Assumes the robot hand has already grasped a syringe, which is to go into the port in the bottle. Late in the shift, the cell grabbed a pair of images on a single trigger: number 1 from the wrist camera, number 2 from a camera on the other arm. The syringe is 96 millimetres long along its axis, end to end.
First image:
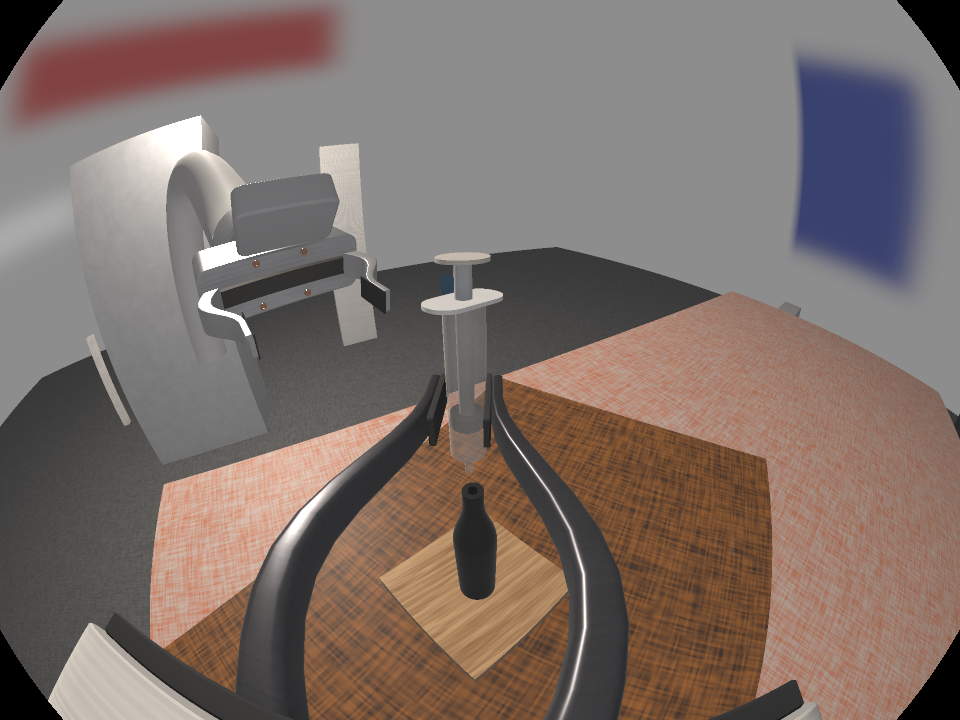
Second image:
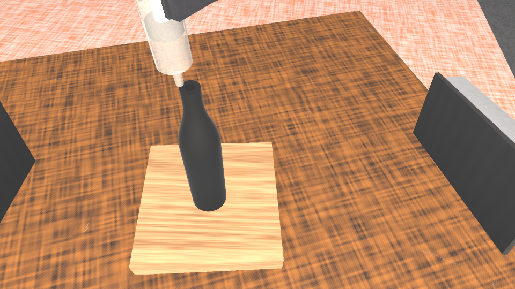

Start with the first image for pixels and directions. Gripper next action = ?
Swing the syringe's top 2° toward the camera, pivoting on its tip. Move the syringe 1.1 mm right and 6.2 mm toward the camera. Then slide it straight in.
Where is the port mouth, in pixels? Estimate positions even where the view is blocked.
(472, 490)
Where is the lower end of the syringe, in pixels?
(469, 471)
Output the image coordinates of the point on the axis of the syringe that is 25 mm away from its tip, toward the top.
(467, 429)
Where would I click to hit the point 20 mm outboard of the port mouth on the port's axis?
(471, 460)
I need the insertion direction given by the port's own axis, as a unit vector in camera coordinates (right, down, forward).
[0.01, 0.88, 0.47]
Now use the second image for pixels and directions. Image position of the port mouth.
(189, 87)
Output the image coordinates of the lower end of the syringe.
(179, 84)
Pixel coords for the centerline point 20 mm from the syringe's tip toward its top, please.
(170, 48)
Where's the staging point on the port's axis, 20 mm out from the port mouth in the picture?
(183, 53)
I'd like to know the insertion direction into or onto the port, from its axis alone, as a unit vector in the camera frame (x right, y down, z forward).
[-0.02, 0.62, 0.79]
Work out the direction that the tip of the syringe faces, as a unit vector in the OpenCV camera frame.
[0.01, 0.60, 0.80]
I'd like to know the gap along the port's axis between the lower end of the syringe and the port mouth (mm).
7.0 mm
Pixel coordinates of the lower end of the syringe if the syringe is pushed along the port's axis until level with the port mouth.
(182, 95)
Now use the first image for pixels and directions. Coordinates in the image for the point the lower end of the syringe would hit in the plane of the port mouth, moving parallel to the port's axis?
(469, 480)
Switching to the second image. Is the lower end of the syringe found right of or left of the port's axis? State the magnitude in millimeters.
left, 4.3 mm
